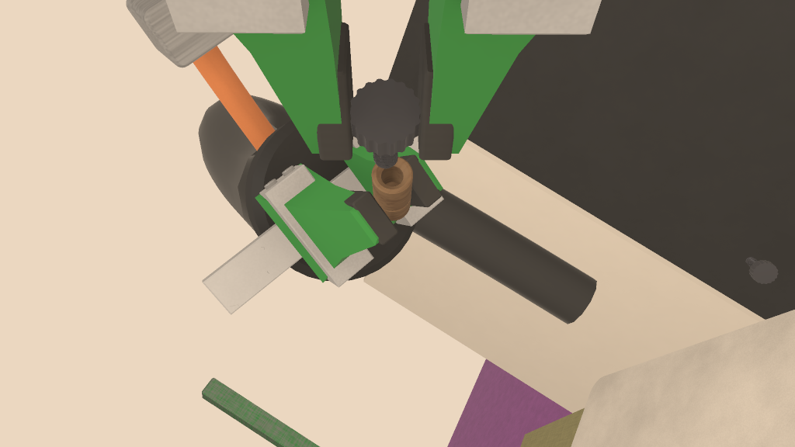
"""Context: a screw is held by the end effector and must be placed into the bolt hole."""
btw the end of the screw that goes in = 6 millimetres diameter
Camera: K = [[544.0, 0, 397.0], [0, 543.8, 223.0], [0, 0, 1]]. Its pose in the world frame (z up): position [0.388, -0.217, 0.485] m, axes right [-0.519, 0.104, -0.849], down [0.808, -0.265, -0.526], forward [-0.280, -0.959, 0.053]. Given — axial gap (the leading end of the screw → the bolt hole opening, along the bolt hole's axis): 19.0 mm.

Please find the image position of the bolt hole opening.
[392, 174]
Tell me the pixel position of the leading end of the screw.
[385, 157]
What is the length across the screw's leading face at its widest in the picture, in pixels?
24
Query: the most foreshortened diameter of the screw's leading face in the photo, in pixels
22
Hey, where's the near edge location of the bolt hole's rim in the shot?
[392, 184]
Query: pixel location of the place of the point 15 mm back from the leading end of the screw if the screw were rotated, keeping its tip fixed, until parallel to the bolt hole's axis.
[385, 127]
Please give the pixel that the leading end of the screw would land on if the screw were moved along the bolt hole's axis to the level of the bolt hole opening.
[386, 187]
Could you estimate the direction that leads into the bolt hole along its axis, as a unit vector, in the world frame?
[0.00, -0.99, -0.11]
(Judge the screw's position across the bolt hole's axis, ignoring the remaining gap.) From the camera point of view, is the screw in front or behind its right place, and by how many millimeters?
In front, 4 mm
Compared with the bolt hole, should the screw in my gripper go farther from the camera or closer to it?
It should go farther from the camera.
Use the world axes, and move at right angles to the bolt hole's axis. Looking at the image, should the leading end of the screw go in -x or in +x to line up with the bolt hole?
-x
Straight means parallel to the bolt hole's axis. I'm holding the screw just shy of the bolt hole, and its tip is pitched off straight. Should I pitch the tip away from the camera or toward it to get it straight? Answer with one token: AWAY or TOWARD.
TOWARD
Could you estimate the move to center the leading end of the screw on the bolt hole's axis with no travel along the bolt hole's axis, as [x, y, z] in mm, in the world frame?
[-4.4, -0.1, 0.7]
